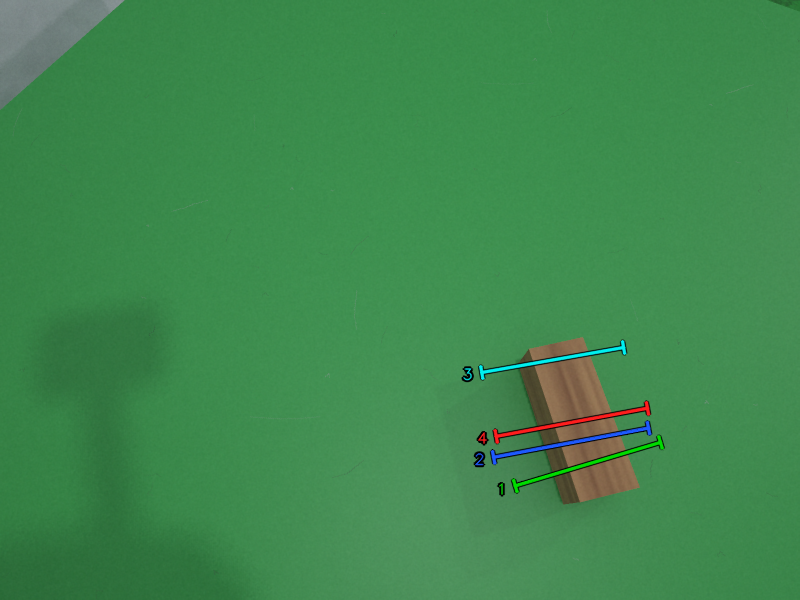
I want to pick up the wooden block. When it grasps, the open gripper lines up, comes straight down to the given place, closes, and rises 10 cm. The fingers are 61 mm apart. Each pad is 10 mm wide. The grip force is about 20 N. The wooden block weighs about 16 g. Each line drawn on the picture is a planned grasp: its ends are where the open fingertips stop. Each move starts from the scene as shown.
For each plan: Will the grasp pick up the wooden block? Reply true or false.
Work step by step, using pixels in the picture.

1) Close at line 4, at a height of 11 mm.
Open fingertips: (496, 436) and (647, 408)
Way in: clear.
The fingers overlap it by 10 mm from their tips.
Width at the pads: 21 mm
Once gripped, the pads press on it head-on.
Weight: about 16 g
Center of mass: (573, 419), 1 mm horizontally from the middle of where it's gripped
The pads can hold that.
Answer: true

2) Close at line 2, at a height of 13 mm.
Open fingertips: (493, 457) and (648, 428)
Way in: clear.
The fingers overlap it by 8 mm from their tips.
Width at the pads: 22 mm
Once gripped, the pads press on it head-on.
Weight: about 16 g
Center of mass: (573, 419), 8 mm horizontally from the middle of where it's gripped
The pads can hold that.
Answer: true
